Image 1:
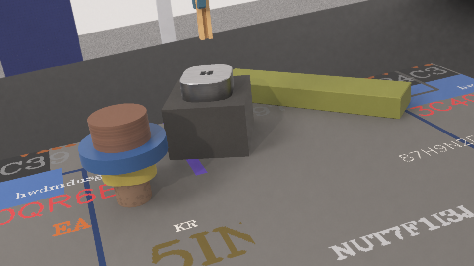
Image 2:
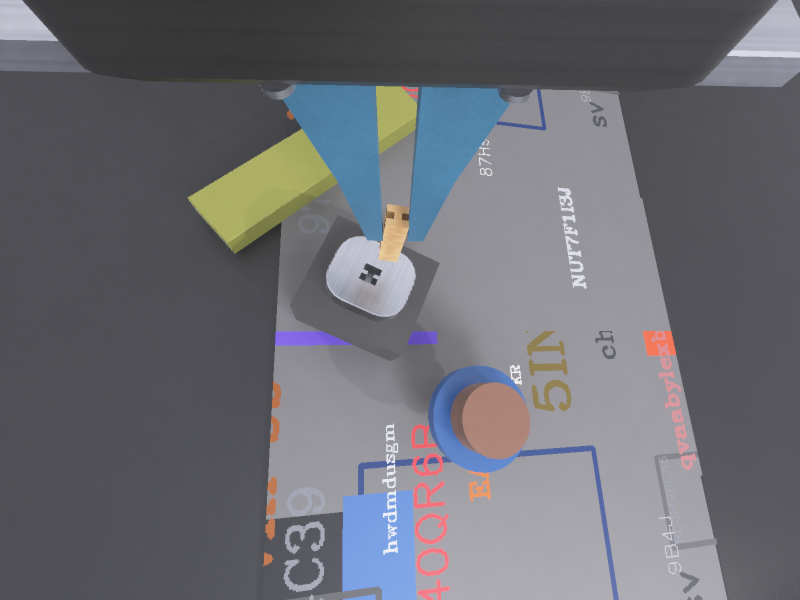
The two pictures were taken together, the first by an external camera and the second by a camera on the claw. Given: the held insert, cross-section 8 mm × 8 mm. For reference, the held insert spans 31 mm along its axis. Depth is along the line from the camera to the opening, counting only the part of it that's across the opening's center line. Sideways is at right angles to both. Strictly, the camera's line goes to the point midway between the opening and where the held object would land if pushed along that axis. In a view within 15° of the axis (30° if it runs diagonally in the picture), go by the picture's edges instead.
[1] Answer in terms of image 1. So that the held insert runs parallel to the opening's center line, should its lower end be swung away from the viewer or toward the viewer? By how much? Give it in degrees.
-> 4° away
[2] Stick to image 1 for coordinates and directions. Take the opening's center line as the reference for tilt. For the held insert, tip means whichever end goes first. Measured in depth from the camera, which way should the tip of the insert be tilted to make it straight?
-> Away from the camera
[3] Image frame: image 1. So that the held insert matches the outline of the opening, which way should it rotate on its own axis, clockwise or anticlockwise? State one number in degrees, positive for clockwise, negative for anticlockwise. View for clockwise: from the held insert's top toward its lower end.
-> 18
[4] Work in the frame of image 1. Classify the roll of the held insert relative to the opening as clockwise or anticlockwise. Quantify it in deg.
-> 18° anticlockwise
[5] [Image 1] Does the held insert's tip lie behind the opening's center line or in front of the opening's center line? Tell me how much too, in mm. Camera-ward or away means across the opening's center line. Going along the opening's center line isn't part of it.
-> 4.1 mm in front
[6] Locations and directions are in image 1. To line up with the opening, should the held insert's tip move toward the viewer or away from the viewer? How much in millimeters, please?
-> 4.1 mm away
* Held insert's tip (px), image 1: [206, 38]
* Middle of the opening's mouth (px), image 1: [206, 72]
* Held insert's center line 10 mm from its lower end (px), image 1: [204, 23]
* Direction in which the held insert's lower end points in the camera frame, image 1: [0.09, 0.93, 0.36]
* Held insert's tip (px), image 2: [388, 252]
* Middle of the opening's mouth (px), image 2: [370, 273]
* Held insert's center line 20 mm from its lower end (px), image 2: [394, 230]
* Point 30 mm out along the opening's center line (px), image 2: [379, 251]
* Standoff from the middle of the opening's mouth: 25.6 mm
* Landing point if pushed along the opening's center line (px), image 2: [379, 271]
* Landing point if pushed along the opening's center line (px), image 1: [210, 74]
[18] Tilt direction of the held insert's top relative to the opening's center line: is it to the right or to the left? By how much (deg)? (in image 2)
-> 4° left
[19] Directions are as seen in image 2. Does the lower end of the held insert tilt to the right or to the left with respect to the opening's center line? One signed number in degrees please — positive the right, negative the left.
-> 4
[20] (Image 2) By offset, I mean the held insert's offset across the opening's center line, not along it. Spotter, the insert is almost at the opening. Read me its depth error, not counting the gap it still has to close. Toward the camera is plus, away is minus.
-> -3.1 mm
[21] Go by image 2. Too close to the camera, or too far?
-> Too far.
